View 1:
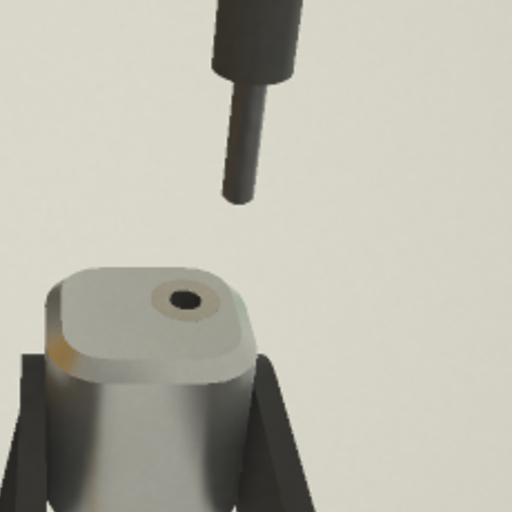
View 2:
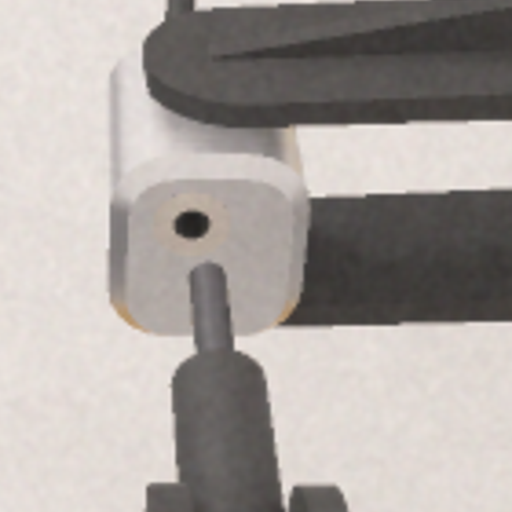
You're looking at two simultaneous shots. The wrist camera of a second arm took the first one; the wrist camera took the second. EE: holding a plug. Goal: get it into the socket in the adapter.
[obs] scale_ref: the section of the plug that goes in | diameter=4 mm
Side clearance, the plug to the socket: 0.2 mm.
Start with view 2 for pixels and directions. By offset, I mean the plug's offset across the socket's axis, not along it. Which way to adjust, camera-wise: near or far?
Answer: Far.
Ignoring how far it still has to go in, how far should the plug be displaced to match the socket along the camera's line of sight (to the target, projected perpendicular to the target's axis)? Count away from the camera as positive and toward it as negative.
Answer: +5.2 mm
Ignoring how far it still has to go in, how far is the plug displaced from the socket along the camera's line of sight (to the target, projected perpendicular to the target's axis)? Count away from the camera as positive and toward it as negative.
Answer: -5.2 mm
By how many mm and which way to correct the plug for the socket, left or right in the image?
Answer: 1.1 mm left
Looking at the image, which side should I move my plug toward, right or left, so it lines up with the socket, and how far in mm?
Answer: Left, 1.1 mm
